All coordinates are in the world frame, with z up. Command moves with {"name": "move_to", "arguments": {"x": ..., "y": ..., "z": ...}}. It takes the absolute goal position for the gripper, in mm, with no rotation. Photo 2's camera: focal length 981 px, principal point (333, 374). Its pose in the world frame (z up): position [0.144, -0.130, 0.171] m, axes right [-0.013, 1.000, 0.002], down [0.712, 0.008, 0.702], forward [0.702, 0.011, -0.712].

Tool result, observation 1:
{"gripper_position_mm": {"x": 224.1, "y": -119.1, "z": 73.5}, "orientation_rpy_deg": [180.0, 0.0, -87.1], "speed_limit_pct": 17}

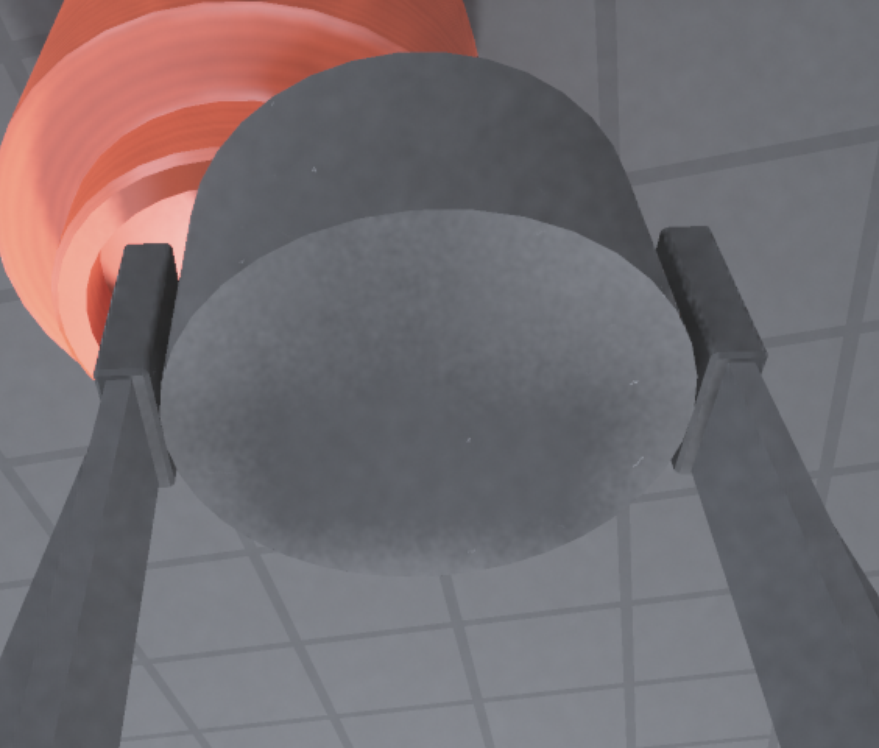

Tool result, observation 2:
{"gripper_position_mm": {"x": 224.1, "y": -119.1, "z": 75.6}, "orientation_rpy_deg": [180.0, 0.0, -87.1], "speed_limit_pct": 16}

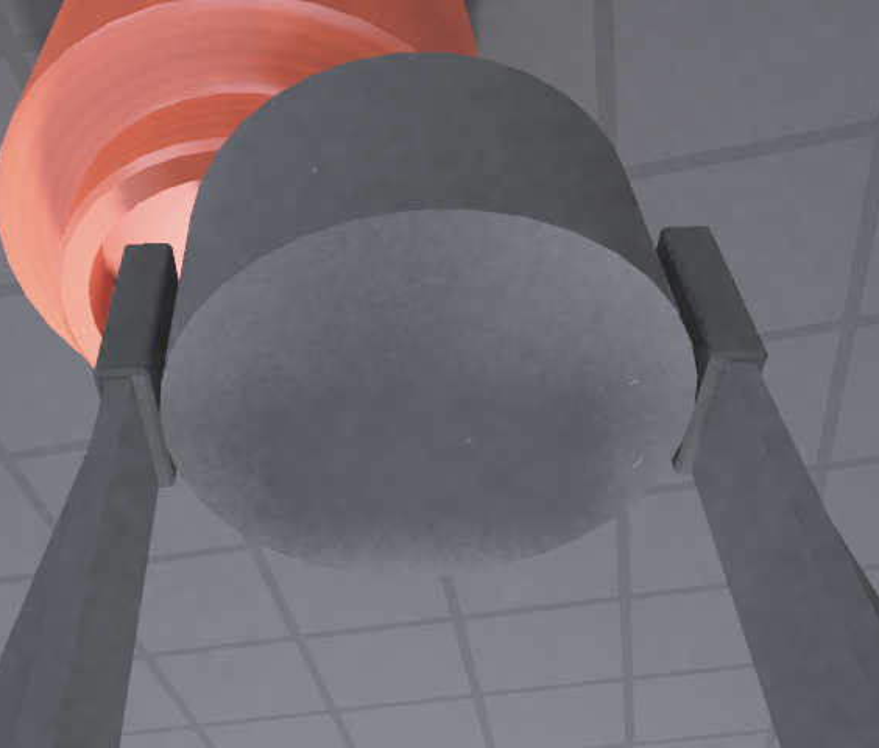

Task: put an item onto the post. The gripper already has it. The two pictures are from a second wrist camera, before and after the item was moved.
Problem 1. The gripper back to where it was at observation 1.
{"name": "move_to", "arguments": {"x": 224.1, "y": -119.1, "z": 73.5}}
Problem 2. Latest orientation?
[180.0, 0.0, -87.1]
